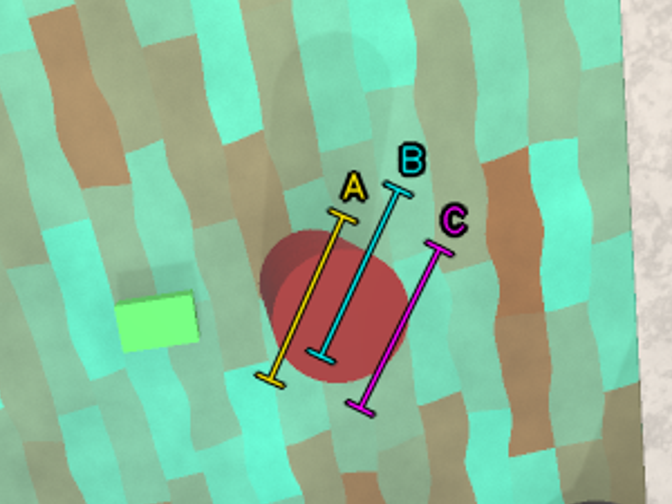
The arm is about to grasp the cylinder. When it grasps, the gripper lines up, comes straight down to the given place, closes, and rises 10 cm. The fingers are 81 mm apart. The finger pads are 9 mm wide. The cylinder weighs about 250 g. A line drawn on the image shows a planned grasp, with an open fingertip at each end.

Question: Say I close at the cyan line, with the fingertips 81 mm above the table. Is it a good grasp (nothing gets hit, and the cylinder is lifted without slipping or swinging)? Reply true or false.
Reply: false
